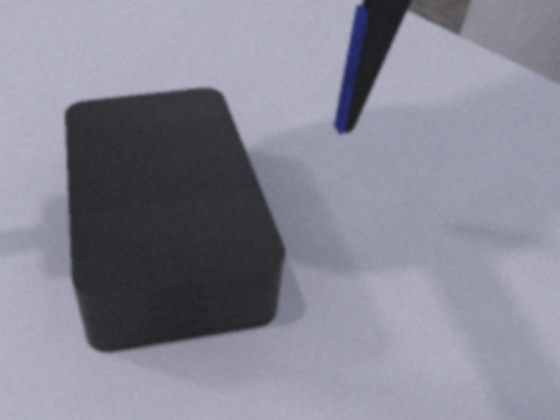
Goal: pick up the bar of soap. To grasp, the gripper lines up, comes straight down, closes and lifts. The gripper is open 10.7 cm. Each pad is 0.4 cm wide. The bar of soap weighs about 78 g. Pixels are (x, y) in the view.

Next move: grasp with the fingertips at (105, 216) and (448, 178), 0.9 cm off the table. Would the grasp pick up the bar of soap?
No
